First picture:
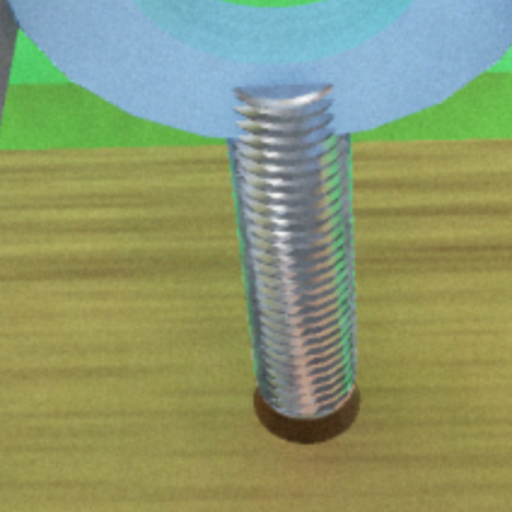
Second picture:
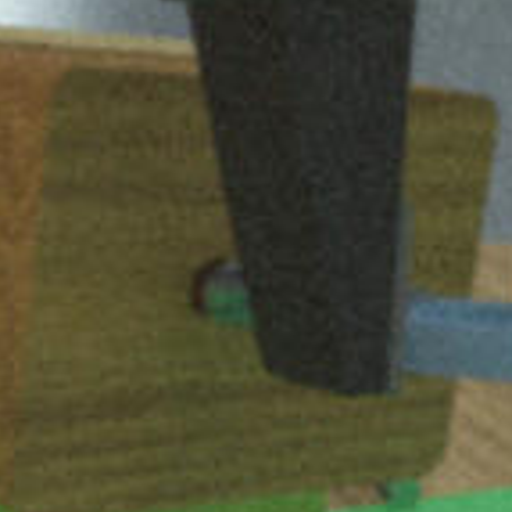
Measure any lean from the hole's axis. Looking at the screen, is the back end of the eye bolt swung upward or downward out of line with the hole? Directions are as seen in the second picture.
upward

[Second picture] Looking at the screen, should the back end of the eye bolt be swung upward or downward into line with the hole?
downward
